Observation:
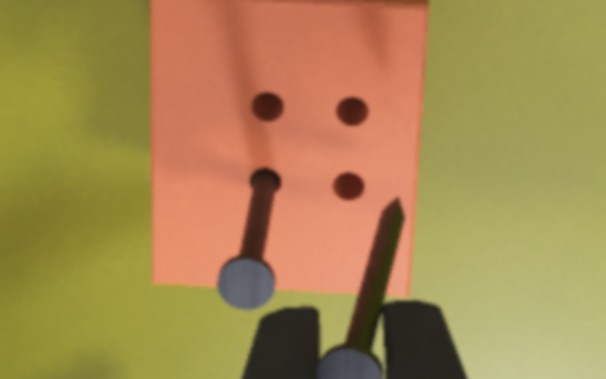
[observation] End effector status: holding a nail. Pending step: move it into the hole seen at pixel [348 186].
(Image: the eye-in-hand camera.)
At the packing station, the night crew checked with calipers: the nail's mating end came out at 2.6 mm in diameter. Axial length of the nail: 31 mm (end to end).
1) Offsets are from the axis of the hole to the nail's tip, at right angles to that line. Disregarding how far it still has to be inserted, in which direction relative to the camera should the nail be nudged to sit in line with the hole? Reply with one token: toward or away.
away

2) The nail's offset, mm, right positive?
5 mm

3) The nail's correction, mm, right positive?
-5 mm

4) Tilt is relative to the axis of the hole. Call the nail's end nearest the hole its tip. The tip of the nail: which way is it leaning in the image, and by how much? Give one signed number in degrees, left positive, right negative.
-7.0°
